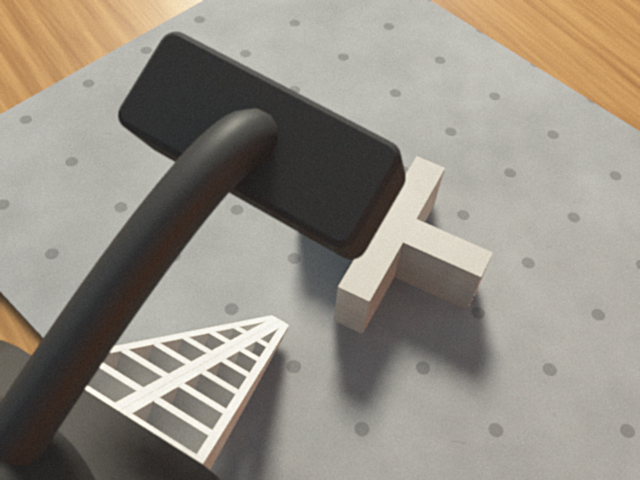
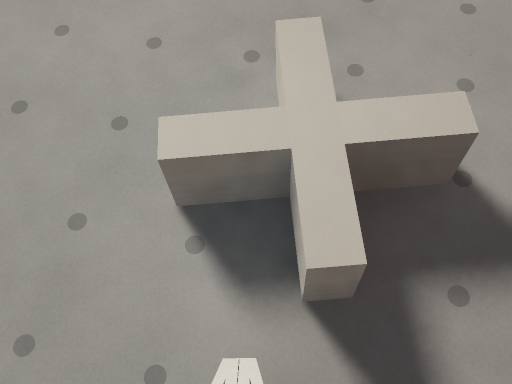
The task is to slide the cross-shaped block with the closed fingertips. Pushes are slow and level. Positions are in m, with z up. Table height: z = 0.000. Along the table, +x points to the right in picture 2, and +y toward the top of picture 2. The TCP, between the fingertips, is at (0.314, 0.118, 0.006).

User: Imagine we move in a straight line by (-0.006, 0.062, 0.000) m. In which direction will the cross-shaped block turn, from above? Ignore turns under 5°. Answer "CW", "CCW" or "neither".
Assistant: CW
